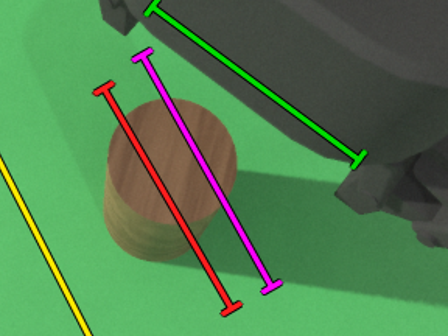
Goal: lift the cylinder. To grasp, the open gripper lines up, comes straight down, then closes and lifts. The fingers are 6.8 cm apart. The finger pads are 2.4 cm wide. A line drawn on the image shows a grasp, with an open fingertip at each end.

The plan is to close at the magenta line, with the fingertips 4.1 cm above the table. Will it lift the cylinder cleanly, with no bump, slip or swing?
Yes.
